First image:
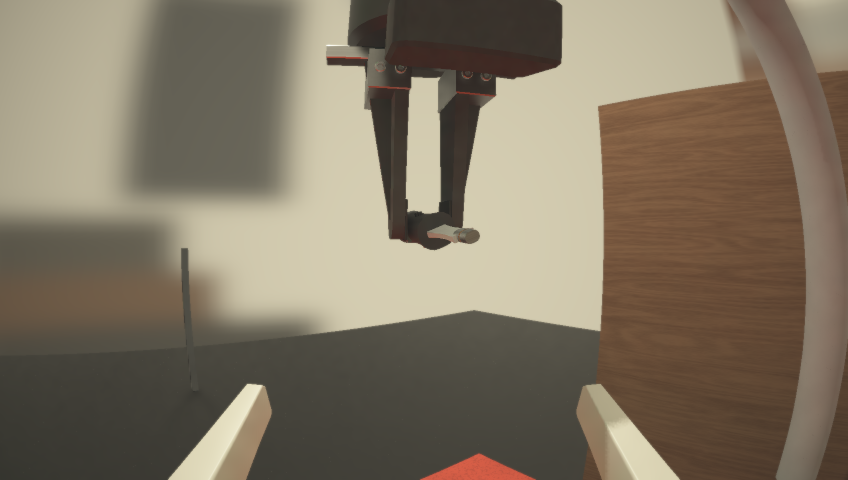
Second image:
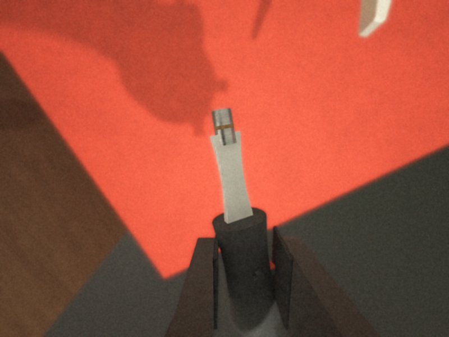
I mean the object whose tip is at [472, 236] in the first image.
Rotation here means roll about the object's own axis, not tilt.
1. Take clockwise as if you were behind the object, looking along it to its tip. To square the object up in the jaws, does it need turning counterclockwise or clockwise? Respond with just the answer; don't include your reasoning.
counterclockwise
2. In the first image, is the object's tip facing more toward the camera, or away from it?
toward
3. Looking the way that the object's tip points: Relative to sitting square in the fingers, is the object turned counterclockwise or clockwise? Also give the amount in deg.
clockwise, 22 deg
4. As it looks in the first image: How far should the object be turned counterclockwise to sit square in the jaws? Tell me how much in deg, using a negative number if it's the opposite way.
-22
